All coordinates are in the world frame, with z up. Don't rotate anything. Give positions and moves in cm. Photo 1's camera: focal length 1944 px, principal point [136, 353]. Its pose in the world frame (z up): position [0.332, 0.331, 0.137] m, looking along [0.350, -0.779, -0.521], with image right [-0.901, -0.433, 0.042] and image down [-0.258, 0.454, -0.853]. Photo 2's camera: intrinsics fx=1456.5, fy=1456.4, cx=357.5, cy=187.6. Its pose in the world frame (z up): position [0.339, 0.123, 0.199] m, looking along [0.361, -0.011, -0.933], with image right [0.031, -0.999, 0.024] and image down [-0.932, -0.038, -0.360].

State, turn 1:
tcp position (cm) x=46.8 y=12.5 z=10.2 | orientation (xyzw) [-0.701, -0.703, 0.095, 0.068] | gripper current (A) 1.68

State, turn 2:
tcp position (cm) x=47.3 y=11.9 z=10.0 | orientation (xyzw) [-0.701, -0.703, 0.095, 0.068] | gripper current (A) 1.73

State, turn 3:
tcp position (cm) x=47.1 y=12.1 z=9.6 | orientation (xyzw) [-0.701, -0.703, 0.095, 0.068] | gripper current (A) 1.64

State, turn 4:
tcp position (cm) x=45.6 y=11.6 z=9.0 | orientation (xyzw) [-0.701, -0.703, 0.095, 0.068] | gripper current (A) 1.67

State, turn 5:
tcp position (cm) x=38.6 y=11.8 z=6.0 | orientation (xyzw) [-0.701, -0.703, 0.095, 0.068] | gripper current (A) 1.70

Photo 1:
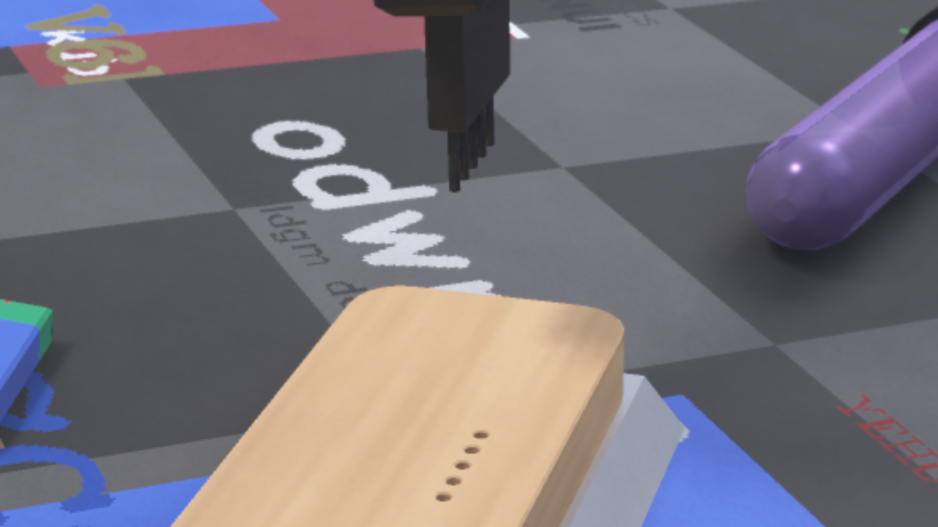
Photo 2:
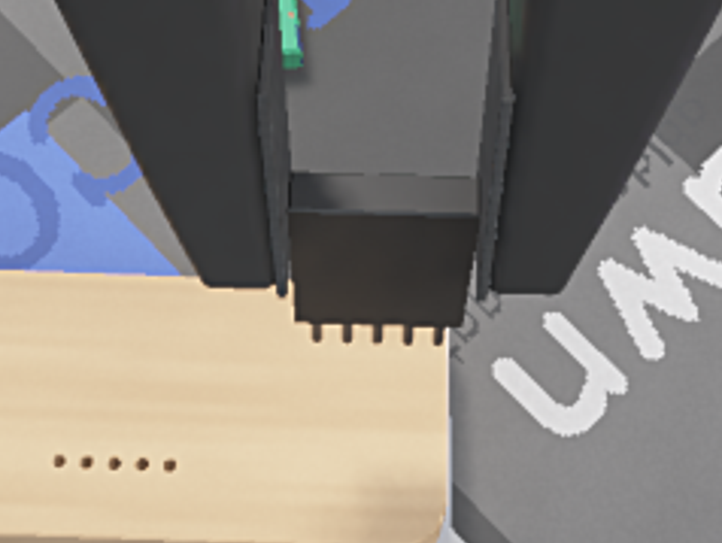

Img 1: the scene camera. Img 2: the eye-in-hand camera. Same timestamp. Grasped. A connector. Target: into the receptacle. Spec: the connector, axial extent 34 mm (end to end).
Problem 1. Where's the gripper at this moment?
x=38.6 y=11.8 z=6.0

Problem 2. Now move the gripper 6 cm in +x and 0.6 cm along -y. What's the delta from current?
x=6.0 y=-0.6 z=0.0

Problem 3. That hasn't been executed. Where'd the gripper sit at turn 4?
x=45.6 y=11.6 z=9.0
